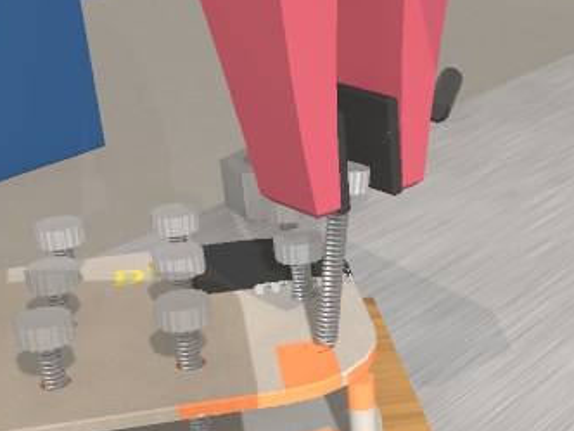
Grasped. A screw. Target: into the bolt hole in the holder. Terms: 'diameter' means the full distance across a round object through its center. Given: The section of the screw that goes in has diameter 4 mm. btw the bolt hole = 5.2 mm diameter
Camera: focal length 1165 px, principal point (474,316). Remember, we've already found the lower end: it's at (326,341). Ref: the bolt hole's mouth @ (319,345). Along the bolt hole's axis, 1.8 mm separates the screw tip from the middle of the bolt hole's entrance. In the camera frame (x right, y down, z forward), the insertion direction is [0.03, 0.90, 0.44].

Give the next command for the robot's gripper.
Swing the screw's rear end 10 deg left and 6 deg to the near side, pivoting on its lower end. Shift the screw 1.3 mm left and 2.2 mm to the far side. Then guide it straight in.

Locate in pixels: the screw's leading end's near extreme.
(327,345)

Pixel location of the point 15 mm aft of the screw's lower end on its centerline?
(333,261)

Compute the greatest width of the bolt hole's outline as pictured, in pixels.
29 px

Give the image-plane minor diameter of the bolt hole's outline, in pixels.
13 px

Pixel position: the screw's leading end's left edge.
(315,340)

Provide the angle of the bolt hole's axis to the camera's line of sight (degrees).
63 deg

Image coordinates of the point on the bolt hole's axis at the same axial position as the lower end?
(318,336)

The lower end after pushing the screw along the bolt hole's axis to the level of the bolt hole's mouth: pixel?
(327,350)
